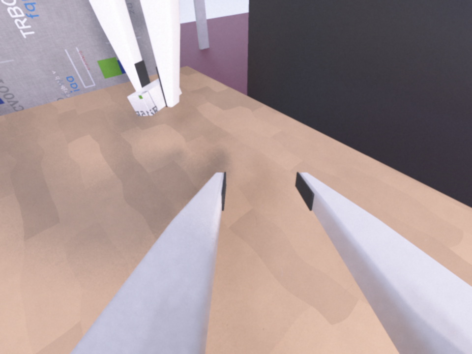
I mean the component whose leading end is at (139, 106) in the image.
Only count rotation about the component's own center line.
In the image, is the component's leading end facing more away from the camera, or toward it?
toward
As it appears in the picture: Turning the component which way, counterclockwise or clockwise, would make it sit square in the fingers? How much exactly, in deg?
clockwise, 14 deg
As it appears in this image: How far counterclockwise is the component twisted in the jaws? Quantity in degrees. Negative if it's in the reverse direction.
+14
